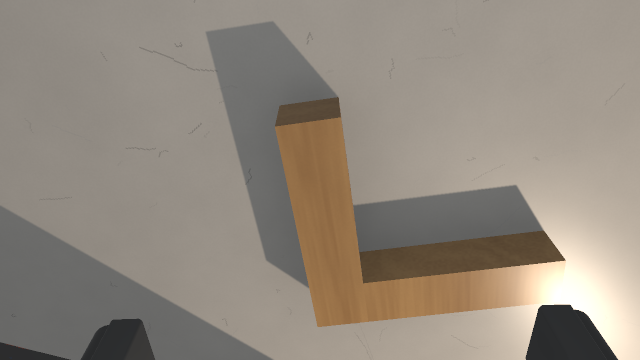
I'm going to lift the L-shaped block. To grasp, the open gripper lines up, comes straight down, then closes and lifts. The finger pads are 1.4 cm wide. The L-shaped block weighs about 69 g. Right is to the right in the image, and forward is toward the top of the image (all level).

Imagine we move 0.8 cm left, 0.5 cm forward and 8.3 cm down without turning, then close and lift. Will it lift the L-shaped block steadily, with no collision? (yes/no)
no
